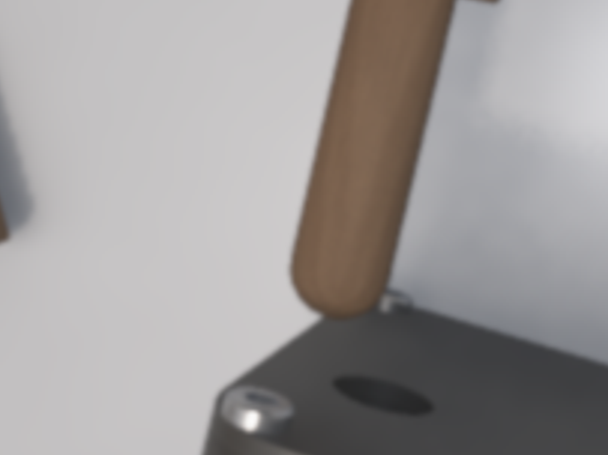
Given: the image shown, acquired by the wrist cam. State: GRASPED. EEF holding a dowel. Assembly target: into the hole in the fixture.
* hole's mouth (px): (383, 394)
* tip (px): (329, 316)
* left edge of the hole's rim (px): (332, 381)
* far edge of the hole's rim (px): (385, 380)
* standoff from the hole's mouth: 7 mm
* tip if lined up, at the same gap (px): (398, 336)
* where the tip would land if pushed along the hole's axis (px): (313, 375)
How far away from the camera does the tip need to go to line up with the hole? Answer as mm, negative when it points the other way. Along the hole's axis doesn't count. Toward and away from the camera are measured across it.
-1
